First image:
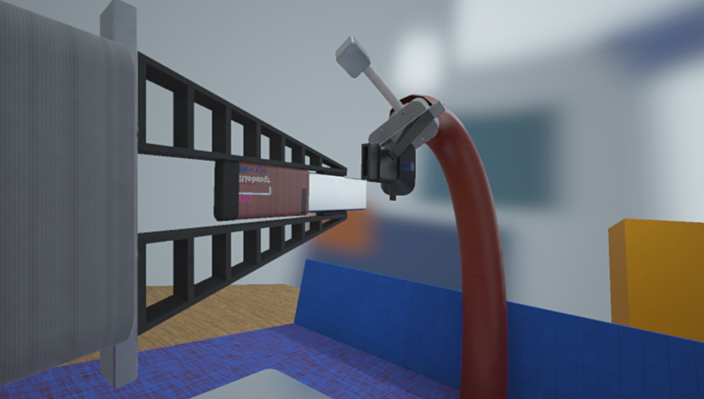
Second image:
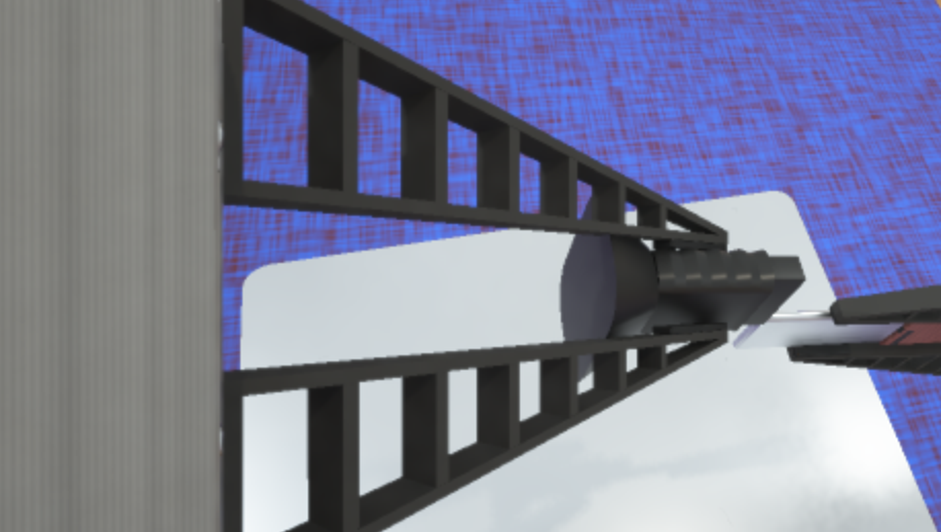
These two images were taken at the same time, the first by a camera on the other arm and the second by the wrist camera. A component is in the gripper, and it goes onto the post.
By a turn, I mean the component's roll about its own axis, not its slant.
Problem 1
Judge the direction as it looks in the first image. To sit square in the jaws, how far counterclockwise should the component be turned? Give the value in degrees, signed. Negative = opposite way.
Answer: 30
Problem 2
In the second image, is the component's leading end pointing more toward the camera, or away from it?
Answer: Away
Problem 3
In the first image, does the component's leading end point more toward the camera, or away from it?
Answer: Toward
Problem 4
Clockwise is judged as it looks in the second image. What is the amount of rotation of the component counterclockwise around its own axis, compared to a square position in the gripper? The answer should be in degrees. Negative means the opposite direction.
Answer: 30
